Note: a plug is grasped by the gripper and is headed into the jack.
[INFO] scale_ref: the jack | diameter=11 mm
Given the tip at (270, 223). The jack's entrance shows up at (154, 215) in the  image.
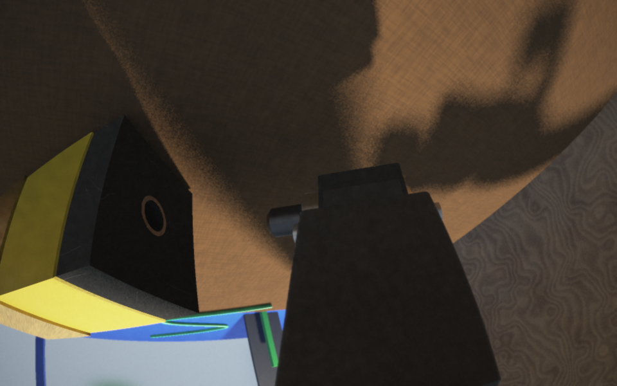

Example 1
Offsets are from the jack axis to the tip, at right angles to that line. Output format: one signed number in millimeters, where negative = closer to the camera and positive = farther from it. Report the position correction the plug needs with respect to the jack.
-18
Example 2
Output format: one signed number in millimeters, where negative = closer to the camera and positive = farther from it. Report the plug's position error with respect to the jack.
18
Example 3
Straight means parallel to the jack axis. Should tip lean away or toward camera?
toward
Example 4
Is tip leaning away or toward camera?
away
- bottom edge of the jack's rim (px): (159, 231)
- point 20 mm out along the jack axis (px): (204, 196)
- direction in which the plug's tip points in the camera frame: [-0.97, 0.15, 0.18]
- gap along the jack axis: 0.034 m
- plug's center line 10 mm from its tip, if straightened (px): (296, 214)
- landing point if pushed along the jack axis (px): (190, 248)
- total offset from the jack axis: 0.023 m
